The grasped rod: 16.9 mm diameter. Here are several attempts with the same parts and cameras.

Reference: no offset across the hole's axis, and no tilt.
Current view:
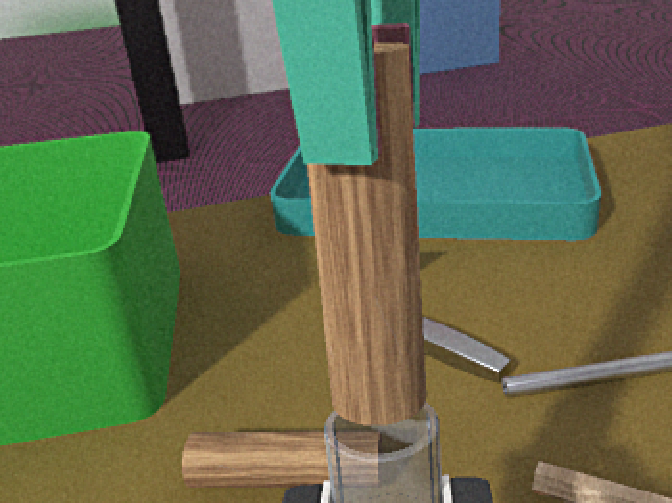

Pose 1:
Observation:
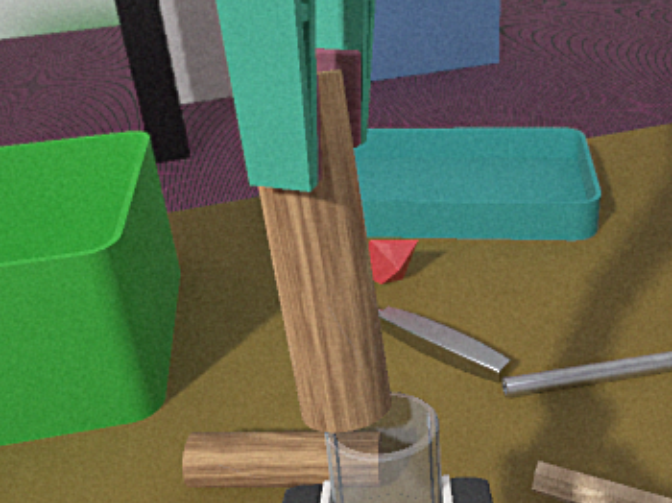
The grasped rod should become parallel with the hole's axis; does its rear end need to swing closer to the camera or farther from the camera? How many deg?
closer, 4.8°
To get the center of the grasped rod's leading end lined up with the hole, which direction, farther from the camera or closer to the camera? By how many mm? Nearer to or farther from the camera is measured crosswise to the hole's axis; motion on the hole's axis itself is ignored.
closer, 4 mm
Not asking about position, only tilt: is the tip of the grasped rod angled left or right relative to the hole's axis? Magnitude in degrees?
right, 3.9°
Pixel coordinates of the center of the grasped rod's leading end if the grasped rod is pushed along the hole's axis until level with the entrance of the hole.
(347, 412)

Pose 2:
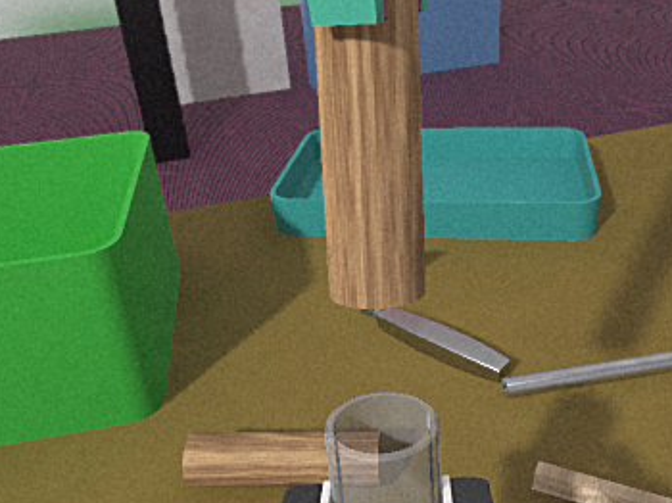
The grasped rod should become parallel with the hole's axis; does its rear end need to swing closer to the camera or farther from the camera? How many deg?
closer, 6.0°
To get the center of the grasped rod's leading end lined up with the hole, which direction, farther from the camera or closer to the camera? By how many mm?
closer, 5 mm
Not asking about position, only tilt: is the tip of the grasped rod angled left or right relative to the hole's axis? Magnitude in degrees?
left, 1.9°
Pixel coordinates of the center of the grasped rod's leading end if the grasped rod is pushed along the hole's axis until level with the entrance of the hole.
(386, 406)

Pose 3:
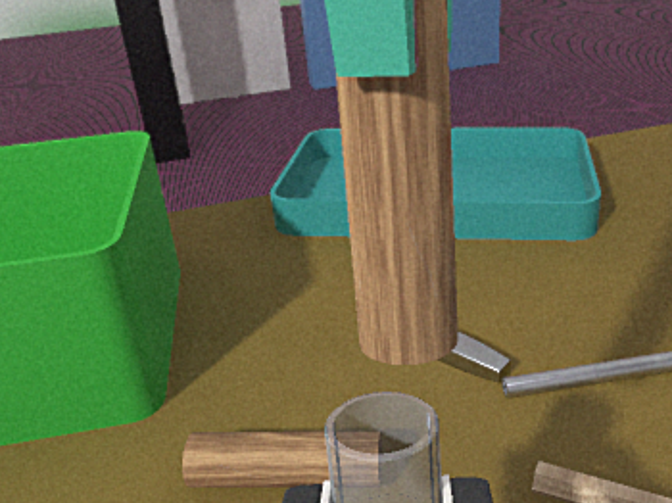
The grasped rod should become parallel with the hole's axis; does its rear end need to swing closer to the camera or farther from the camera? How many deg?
0.0°
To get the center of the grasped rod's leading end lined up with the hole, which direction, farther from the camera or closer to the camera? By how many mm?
farther, 1 mm
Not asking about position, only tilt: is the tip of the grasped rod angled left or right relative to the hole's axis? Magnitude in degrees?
0.0°
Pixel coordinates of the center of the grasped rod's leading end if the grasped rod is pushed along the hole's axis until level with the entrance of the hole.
(413, 424)

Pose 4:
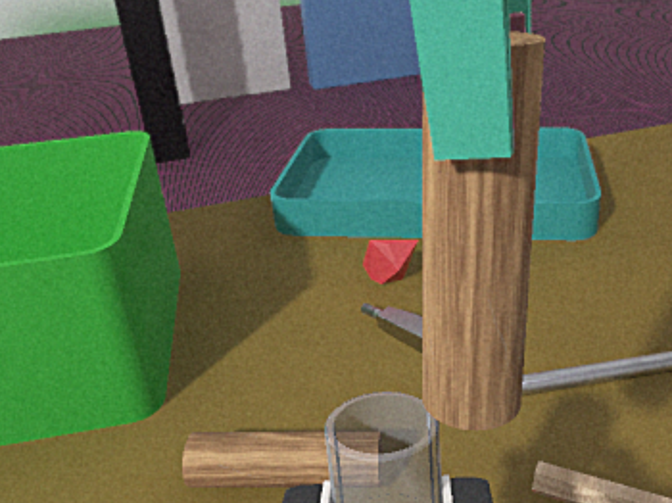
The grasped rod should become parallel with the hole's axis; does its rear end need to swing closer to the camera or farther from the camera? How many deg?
farther, 2.6°
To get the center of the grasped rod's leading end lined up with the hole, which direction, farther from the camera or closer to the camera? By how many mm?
farther, 3 mm
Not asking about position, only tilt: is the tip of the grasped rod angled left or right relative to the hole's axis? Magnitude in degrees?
left, 2.7°
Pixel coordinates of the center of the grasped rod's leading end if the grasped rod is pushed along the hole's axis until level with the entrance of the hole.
(472, 430)

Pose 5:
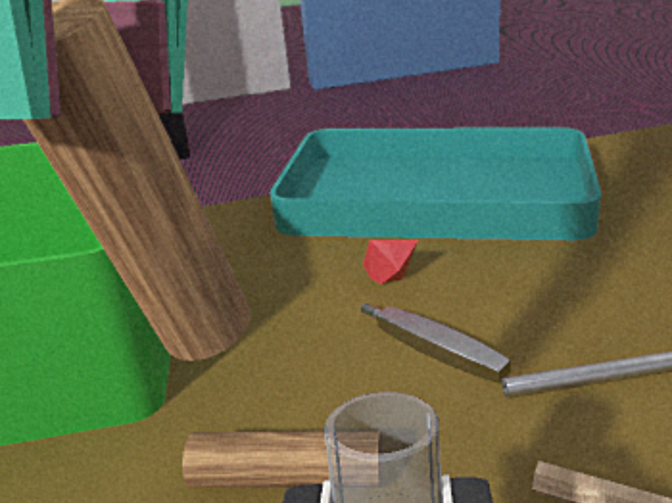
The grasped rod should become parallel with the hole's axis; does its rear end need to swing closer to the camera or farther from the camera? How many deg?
farther, 18.6°
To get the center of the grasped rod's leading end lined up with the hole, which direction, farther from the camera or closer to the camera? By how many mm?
closer, 16 mm
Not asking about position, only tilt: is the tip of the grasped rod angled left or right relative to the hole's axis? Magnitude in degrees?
right, 11.8°
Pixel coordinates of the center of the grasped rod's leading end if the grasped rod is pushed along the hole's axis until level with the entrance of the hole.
(219, 400)
